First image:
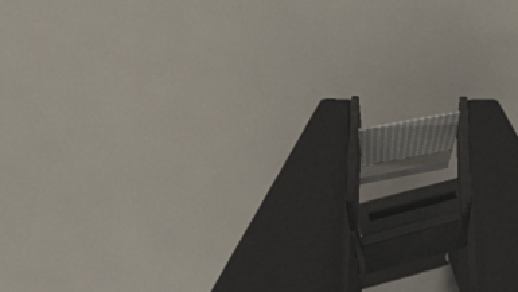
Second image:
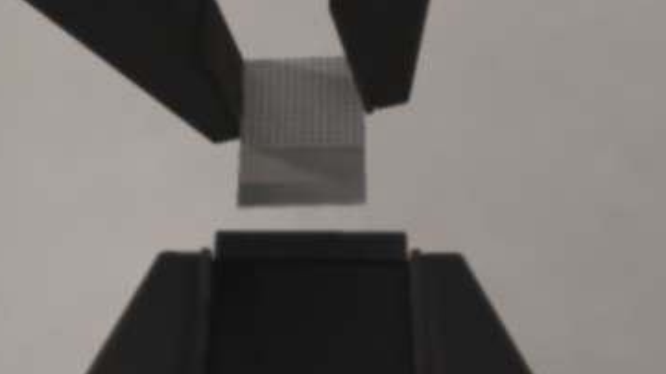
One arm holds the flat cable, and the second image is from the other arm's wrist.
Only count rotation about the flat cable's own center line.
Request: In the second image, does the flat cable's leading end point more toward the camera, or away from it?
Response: toward

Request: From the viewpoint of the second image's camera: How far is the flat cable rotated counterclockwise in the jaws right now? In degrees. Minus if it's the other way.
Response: -13
